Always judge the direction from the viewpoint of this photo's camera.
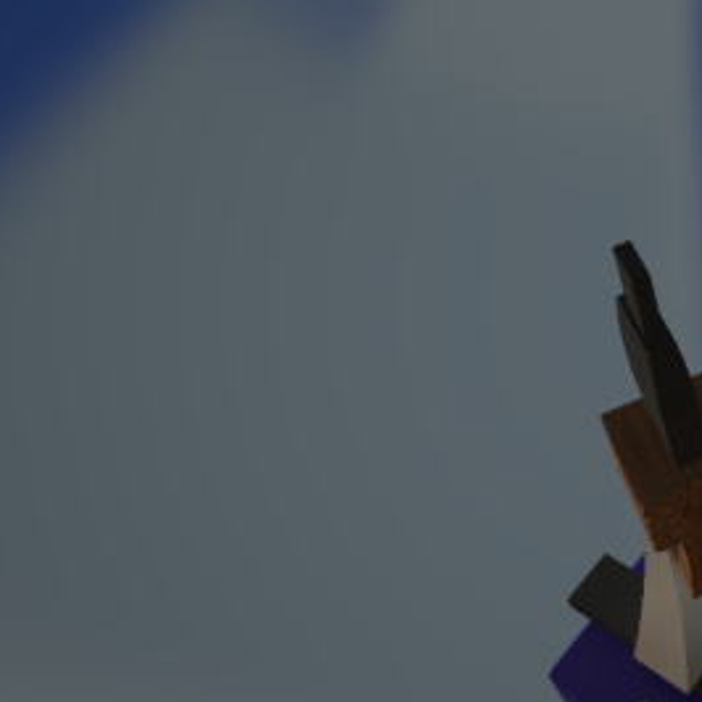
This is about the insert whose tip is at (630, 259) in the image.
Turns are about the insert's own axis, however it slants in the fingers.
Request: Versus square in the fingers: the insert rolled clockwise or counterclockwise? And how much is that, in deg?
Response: 31° clockwise

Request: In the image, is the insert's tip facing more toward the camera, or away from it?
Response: Toward

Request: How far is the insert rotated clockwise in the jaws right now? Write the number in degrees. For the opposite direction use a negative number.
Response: 31
